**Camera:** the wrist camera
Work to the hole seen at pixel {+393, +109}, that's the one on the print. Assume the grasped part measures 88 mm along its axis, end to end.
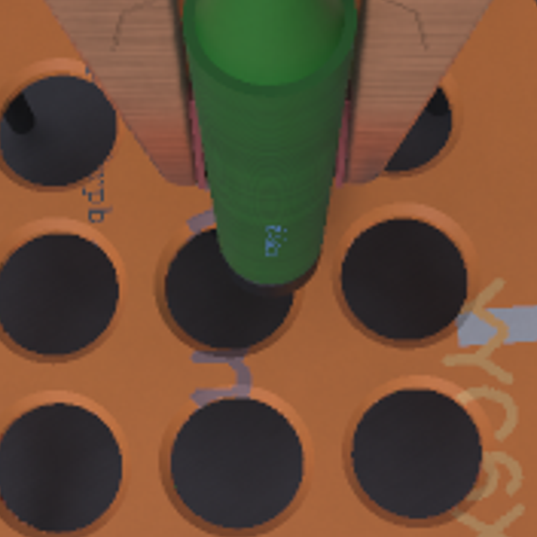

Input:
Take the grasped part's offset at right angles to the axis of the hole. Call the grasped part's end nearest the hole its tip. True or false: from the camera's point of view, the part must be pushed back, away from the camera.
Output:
True

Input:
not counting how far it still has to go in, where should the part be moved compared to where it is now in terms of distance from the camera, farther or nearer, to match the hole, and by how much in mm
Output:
farther, 23.7 mm

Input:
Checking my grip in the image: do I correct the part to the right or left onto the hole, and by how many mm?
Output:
Right, 13.6 mm
